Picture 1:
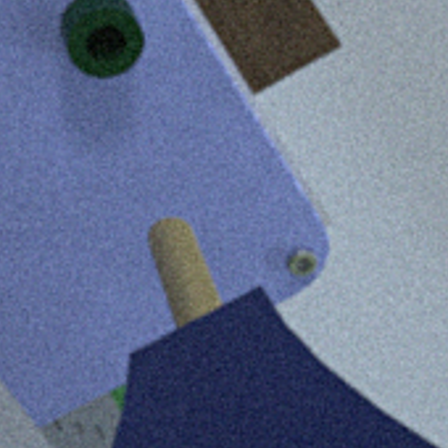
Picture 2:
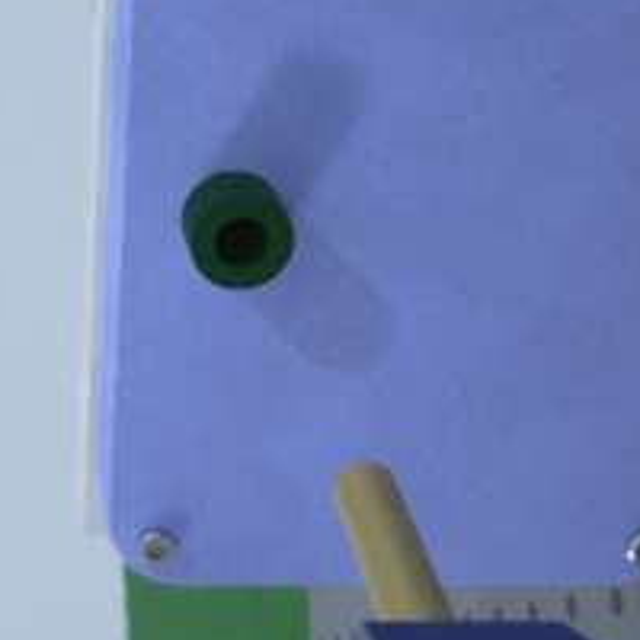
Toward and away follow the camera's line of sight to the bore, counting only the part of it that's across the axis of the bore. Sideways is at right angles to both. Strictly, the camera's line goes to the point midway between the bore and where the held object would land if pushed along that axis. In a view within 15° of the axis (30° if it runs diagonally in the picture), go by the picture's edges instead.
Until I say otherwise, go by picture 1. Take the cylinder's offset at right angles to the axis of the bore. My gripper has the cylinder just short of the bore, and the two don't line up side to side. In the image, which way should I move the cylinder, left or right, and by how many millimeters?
Right, 1.4 mm

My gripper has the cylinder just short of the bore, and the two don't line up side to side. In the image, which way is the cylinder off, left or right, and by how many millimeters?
Left, 1.4 mm

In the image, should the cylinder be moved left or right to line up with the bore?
Right

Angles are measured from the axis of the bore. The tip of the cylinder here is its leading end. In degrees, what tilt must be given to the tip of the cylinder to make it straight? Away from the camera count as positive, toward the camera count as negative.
-3°

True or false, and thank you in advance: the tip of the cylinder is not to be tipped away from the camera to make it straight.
True

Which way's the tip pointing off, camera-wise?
Away from the camera.
